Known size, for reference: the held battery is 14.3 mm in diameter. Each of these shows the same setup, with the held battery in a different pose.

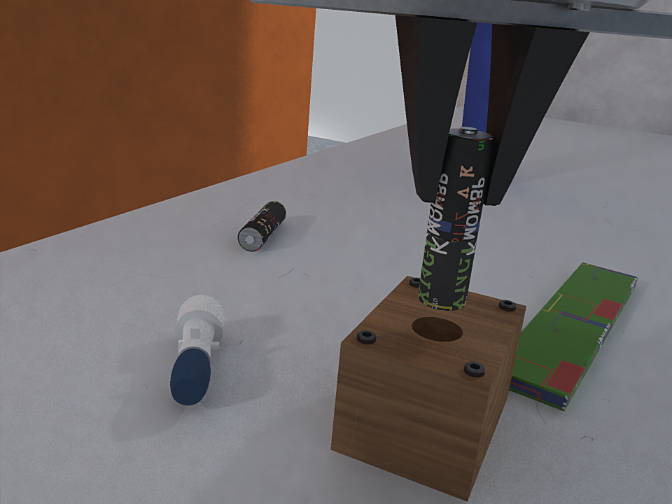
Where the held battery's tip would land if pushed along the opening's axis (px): (437, 328)
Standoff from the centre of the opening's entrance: 9.4 mm

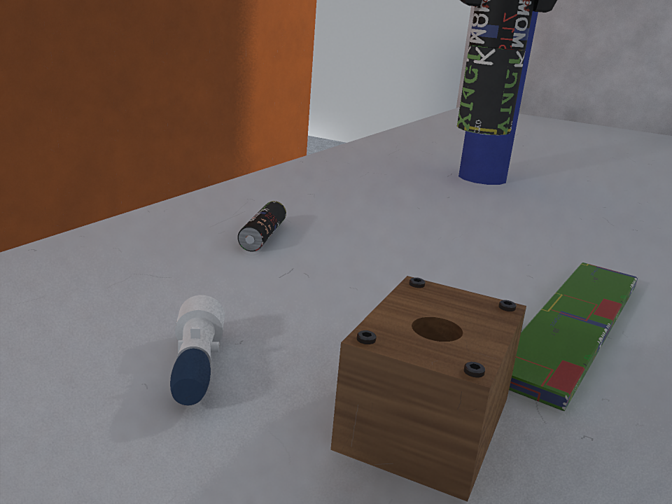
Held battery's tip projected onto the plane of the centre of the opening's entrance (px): (450, 328)
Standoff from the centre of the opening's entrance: 60.4 mm

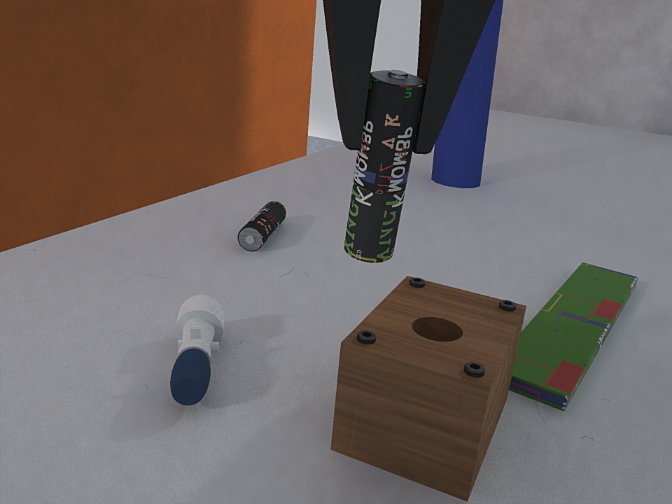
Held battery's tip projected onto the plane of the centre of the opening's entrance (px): (360, 323)
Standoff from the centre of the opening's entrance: 23.6 mm

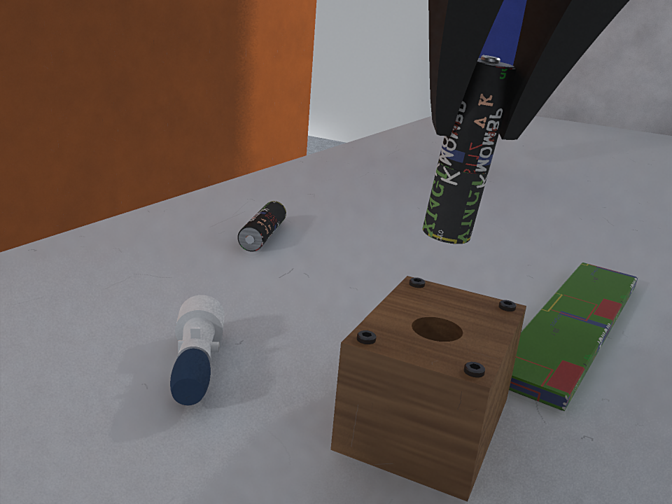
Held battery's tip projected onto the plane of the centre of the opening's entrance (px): (432, 319)
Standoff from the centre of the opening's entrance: 28.2 mm

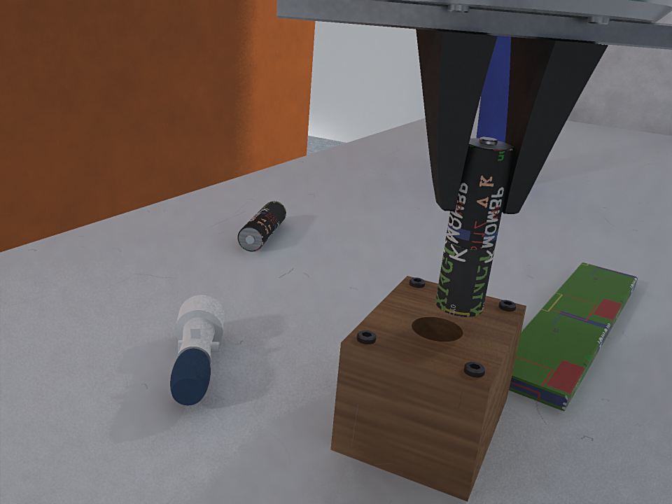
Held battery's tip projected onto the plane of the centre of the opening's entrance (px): (455, 326)
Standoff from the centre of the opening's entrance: 6.8 mm

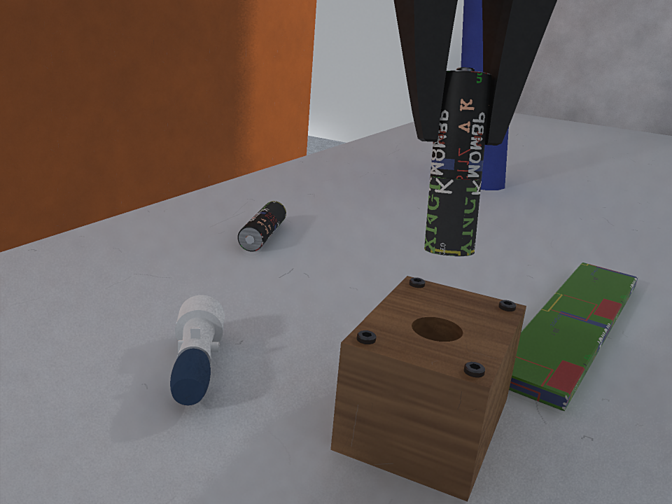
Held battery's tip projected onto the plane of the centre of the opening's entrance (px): (436, 328)
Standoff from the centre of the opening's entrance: 25.0 mm

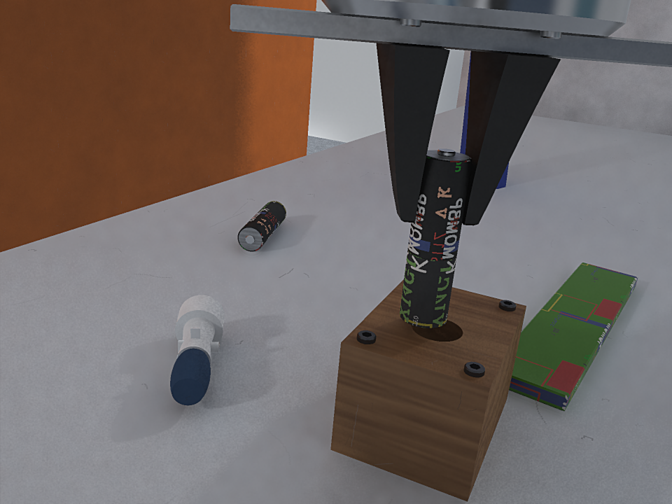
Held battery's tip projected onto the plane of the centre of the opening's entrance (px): (421, 325)
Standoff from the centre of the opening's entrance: 2.7 mm

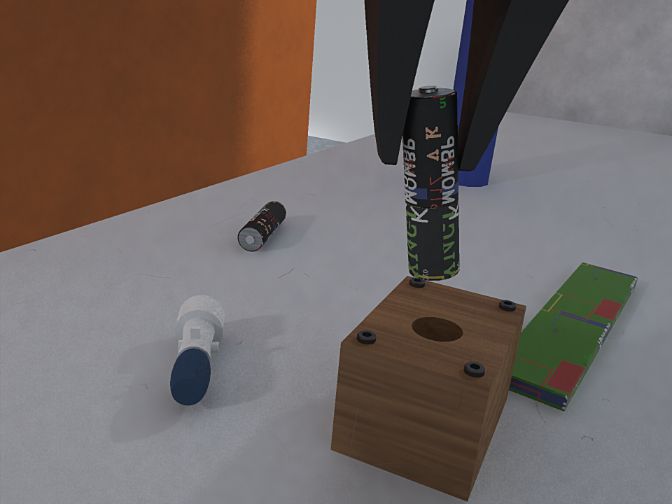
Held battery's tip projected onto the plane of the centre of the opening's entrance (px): (424, 334)
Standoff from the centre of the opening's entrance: 20.6 mm
